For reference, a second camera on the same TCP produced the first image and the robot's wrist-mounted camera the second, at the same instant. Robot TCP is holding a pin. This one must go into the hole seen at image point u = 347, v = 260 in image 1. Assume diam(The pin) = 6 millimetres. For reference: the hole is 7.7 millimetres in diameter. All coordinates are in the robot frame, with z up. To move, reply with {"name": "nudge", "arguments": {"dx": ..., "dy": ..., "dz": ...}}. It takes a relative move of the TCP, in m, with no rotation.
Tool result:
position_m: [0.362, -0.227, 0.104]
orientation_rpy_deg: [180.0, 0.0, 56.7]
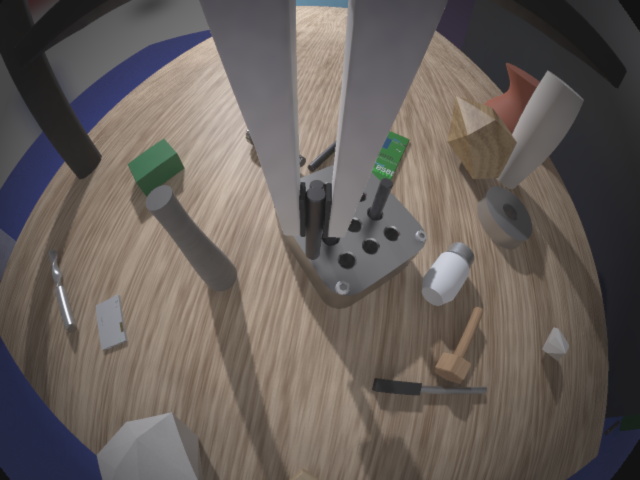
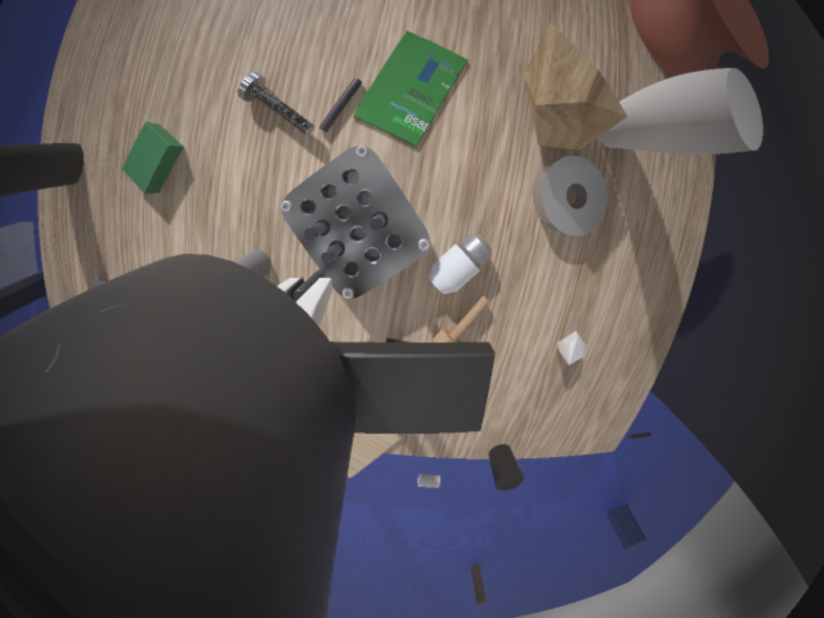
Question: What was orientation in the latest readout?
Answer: [180.0, 0.0, 56.7]

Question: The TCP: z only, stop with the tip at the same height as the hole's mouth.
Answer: {"name": "nudge", "arguments": {"dx": 0.000, "dy": 0.000, "dz": -0.008}}

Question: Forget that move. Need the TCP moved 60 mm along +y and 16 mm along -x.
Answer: {"name": "nudge", "arguments": {"dx": -0.016, "dy": 0.060, "dz": 0.000}}
